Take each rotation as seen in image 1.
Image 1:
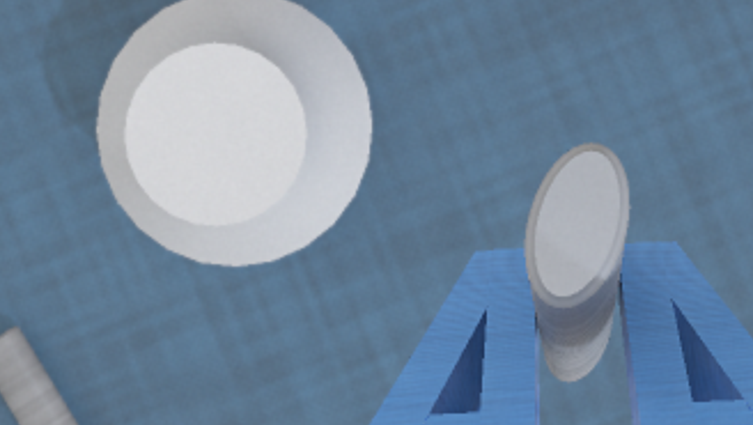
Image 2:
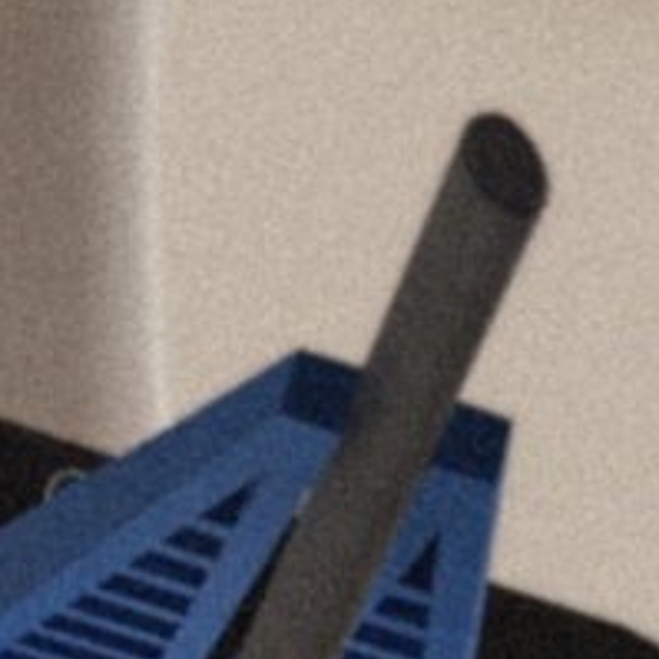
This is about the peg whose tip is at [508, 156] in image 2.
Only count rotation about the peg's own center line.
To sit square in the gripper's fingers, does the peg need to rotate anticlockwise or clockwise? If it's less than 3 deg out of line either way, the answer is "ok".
Anticlockwise
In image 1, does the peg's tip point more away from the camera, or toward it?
Away
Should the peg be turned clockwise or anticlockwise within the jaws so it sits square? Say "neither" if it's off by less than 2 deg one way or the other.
Anticlockwise
